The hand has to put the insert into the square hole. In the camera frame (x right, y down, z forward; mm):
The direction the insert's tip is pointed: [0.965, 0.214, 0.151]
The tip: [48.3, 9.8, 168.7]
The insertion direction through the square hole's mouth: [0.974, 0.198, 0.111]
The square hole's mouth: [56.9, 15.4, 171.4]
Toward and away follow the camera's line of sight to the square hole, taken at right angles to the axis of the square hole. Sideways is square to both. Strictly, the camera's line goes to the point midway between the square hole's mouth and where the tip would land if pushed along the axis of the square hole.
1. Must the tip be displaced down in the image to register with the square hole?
Yes
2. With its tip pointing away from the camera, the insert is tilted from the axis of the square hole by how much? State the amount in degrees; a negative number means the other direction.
2
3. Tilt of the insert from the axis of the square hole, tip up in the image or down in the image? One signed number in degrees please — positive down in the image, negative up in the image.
1
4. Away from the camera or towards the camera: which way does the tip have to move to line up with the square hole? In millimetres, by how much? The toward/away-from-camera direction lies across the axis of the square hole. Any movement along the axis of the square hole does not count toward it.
Away, 2 mm
